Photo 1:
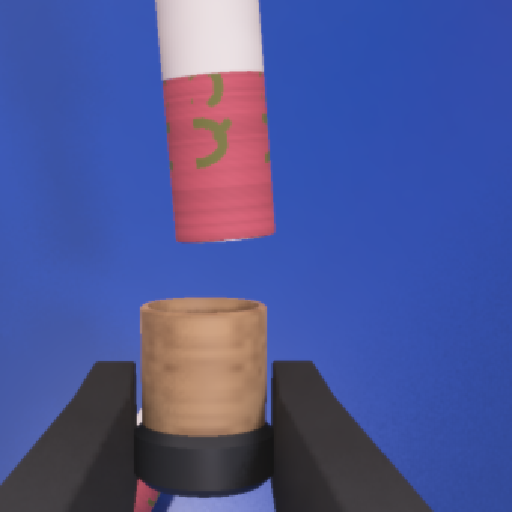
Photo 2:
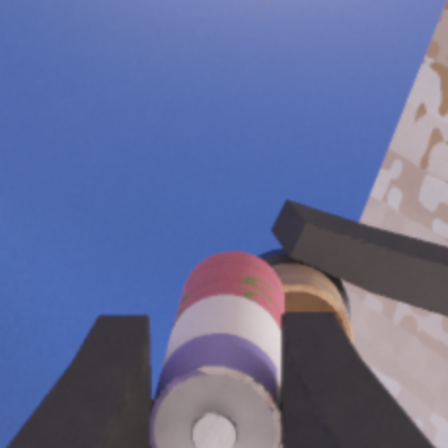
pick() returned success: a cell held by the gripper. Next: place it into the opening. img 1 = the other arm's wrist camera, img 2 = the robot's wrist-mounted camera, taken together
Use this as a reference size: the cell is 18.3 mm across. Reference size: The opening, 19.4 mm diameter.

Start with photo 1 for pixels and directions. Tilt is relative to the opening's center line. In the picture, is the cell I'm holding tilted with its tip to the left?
No
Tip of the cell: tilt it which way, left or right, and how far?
4.4° to the left
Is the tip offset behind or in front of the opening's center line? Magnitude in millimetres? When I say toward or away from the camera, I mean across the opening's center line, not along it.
15 mm behind
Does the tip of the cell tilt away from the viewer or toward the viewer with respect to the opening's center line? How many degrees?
1.1° toward
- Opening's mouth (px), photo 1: (203, 305)
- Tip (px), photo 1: (225, 238)
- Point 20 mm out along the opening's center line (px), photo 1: (202, 188)
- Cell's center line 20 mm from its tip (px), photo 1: (216, 128)
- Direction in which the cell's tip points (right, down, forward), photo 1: [0.09, 0.98, 0.16]
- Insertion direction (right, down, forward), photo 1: [0.01, 0.98, 0.18]
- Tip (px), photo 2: (233, 300)
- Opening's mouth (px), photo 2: (295, 341)
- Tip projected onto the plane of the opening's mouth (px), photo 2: (232, 288)
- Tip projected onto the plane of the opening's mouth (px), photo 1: (225, 294)
